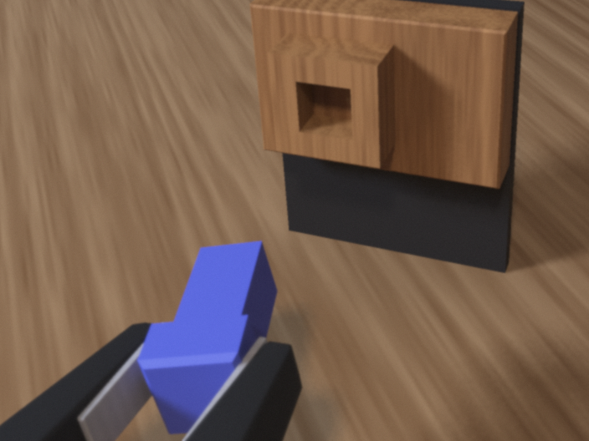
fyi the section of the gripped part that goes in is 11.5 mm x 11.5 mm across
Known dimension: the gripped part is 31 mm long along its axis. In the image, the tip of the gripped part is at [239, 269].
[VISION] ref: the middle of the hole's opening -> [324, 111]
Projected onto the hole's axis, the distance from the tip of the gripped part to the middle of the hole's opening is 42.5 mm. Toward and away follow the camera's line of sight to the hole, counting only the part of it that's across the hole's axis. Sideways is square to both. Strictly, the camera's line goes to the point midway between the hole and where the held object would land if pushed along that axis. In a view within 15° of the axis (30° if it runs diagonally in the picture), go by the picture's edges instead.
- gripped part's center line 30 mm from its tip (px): [202, 392]
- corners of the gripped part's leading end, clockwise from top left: [200, 247], [261, 240], [277, 290], [218, 296]
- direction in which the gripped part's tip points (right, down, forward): [0.13, -0.51, 0.85]
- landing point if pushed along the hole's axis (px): [325, 152]
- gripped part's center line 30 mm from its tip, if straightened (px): [155, 384]
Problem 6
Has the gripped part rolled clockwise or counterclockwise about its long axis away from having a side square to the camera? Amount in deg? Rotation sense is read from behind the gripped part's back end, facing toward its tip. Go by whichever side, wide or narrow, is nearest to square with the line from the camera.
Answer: counterclockwise, 28 degrees
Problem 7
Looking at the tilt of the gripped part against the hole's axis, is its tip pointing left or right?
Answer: left
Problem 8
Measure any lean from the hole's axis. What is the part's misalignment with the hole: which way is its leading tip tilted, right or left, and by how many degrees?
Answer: Left, 13 degrees
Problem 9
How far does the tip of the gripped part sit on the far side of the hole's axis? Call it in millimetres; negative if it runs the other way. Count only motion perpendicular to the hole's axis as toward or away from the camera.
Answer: 9
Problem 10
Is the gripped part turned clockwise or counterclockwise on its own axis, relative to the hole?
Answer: counterclockwise
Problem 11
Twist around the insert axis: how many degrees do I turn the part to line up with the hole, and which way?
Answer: 10°, clockwise
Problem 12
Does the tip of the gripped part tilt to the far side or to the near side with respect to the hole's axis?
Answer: far side
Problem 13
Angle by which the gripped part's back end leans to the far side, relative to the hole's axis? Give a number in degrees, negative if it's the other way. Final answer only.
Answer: -8
